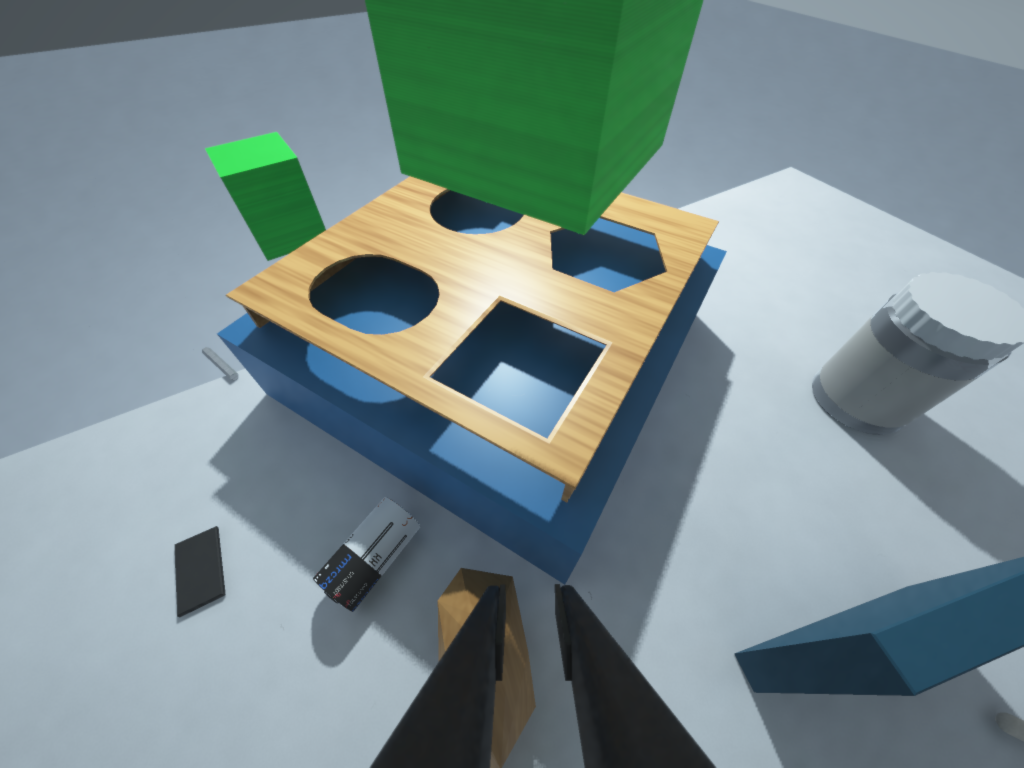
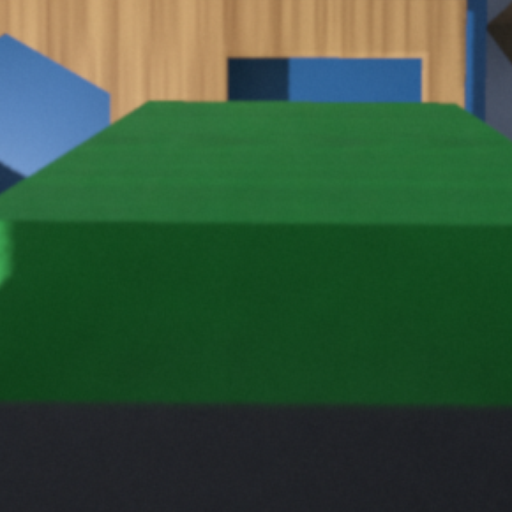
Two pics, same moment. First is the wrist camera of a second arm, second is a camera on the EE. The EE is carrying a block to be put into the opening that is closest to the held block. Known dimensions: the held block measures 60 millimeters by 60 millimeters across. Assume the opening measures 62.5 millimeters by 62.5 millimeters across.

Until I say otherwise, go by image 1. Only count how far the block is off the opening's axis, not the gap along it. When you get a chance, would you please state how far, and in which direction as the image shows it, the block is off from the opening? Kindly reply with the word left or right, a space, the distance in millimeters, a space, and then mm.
right 2.9 mm
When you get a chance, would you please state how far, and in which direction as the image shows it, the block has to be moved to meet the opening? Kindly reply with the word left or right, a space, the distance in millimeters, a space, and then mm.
left 2.9 mm
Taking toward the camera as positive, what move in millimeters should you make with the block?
6.4 mm
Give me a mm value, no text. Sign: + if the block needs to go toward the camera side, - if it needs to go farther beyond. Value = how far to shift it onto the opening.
6.4
